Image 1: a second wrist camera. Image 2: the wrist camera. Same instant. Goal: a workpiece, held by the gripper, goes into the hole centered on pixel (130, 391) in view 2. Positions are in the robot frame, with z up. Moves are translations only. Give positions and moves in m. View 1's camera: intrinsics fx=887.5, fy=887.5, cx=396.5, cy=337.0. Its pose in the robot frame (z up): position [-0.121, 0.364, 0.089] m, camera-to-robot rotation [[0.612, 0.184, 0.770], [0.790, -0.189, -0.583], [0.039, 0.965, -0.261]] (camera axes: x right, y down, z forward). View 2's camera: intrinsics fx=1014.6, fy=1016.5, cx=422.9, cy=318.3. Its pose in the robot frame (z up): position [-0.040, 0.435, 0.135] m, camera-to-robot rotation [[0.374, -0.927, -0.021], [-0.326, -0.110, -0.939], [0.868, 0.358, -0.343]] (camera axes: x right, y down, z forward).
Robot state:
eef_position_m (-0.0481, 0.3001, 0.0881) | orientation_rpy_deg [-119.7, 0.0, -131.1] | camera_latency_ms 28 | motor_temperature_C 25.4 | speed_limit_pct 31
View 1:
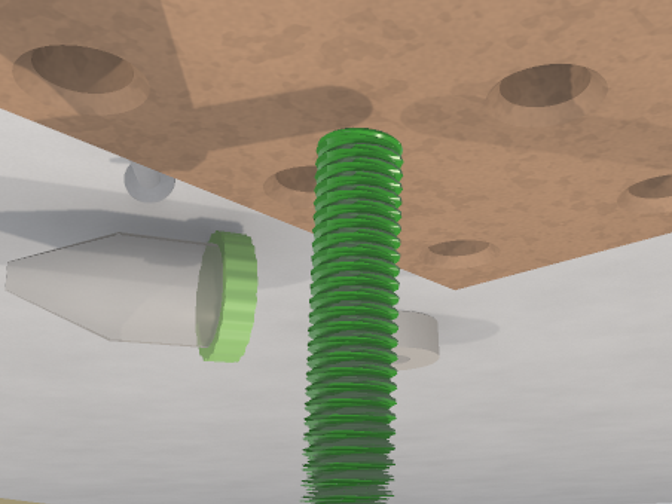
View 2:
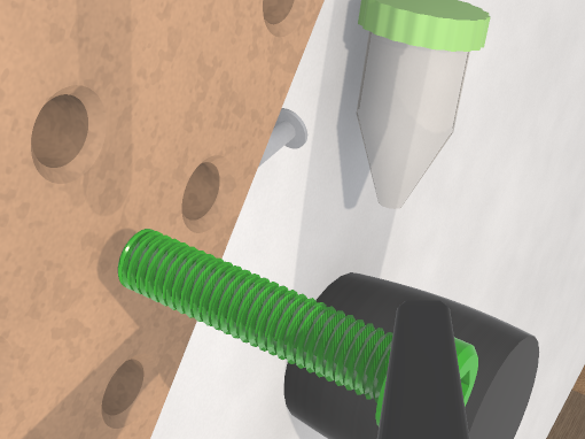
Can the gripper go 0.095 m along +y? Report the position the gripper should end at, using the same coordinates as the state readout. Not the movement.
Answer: (-0.0481, 0.3951, 0.0881)
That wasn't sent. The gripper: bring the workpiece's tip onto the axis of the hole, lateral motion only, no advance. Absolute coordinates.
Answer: (-0.0711, 0.2809, 0.0881)
